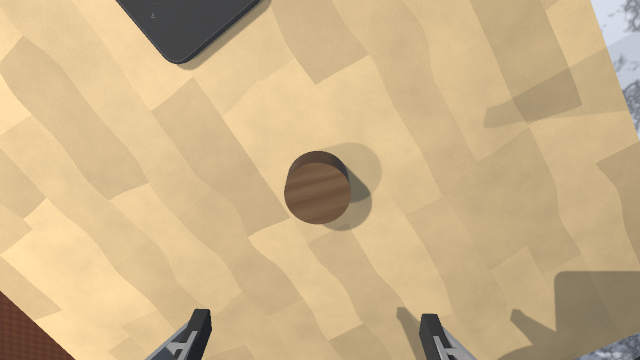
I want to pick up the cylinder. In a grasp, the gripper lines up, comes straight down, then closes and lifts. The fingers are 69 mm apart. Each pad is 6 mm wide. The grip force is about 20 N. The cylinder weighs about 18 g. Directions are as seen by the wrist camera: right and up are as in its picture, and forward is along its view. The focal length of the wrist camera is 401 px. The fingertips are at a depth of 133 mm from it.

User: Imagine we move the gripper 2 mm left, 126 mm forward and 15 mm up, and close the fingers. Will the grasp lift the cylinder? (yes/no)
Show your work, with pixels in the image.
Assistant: Open fingertips: (261, 228) and (368, 230)
Their height above the table: 17 mm
Way in: clear.
Between the pads: nothing. They close 4 mm to the side of it.
Answer: no
